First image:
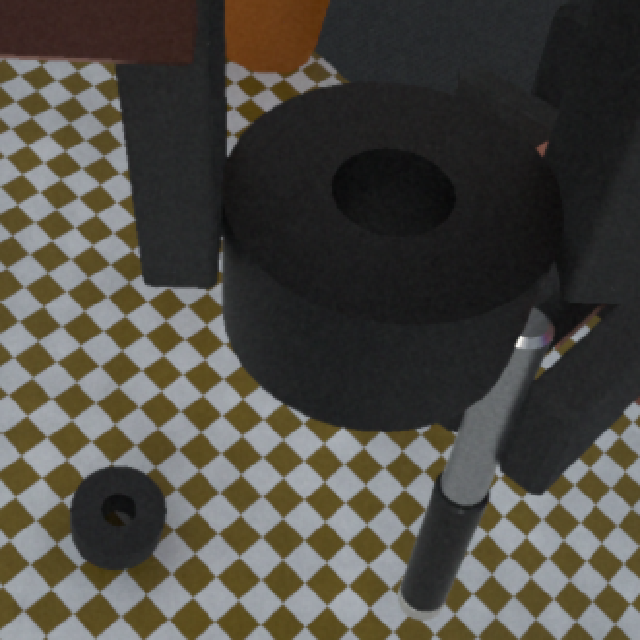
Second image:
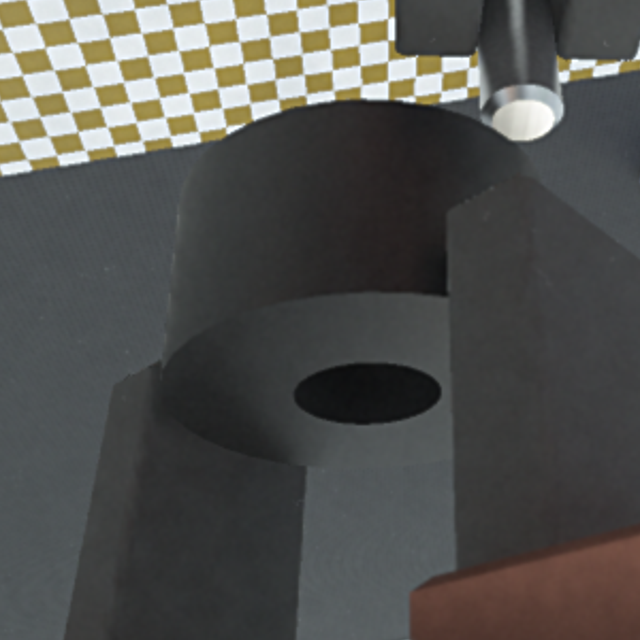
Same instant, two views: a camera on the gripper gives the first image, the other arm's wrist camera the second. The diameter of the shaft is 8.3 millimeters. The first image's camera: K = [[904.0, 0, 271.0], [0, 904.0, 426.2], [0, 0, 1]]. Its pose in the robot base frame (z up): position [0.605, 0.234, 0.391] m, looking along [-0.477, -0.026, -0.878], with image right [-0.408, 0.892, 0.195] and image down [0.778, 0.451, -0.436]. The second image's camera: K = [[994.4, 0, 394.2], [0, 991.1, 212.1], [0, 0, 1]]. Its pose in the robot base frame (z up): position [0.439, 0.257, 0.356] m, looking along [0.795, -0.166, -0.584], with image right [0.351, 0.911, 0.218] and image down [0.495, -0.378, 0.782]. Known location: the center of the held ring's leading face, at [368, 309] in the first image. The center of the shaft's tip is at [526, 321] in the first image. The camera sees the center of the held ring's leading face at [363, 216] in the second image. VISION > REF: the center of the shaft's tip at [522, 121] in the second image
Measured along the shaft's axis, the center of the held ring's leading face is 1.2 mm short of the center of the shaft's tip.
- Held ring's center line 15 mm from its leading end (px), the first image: [384, 232]
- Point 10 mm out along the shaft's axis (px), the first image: [545, 270]
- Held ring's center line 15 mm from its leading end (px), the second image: [366, 334]
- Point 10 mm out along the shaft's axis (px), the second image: [529, 200]
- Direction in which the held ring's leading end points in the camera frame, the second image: [-0.04, -0.82, 0.57]
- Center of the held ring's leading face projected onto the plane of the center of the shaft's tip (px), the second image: [364, 208]
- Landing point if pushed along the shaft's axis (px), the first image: [367, 315]
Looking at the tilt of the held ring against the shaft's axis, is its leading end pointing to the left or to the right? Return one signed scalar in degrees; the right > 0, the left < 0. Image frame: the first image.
-1.8
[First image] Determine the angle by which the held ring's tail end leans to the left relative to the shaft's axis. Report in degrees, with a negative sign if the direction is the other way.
-1.8
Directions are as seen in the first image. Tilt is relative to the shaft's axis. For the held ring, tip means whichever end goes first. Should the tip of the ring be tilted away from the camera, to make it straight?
No
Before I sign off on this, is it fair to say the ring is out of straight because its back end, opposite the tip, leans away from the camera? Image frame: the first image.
No
